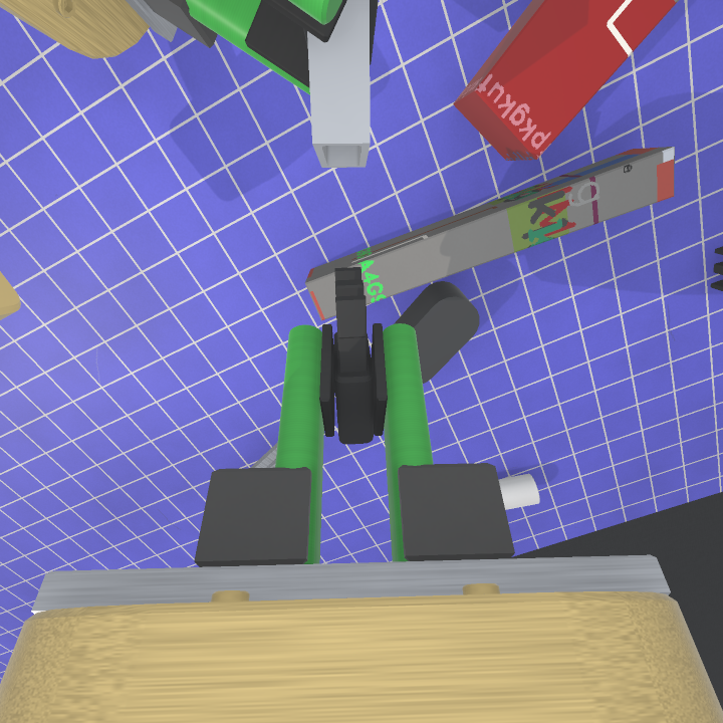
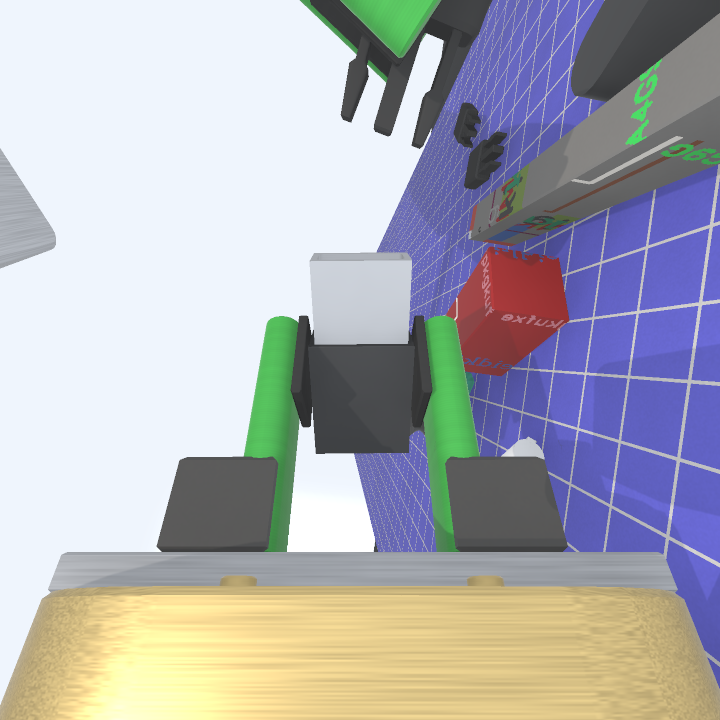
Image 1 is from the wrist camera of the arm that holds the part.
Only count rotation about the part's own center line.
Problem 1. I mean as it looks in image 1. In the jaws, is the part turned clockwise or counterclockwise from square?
counterclockwise
